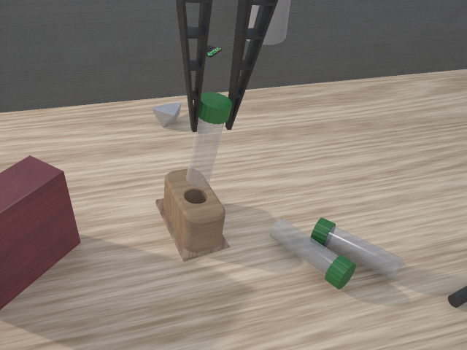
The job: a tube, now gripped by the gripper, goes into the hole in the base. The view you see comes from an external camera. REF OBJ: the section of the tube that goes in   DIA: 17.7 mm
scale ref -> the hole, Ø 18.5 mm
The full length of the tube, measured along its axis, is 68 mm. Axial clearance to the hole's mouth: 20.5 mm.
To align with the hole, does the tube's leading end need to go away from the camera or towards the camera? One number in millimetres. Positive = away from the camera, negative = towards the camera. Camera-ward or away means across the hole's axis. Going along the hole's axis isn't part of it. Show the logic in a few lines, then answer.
Tip at (197, 180), hole at (195, 195)
Gap along the axis ≈ 20.5 mm
Pushed straight in, it lands at (195, 201)
Its miss has a component of 5.8 px towards the camera
Scale that way ≈ 0.81 px/mm
Offset = 5.8 / 0.81 = 7.2 mm
Final answer: +7.2
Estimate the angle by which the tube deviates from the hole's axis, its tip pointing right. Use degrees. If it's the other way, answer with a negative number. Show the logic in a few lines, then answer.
Tip at (197, 180)
50 mm back along its center line: (210, 123)
If it were straight, that would be at (203, 121)
The difference has a component of 7.0 px right
At about 1.48 px/mm, that's 7.0 / 1.48 = 4.7 mm
Its tail end leans asin(4.7 / 50) = 5° that way, so its tip points left
Final answer: -5
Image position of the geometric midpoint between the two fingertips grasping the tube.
(211, 129)
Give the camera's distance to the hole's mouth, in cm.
34.8 cm
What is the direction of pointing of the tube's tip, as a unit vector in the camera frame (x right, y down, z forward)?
[-0.22, 0.78, 0.59]
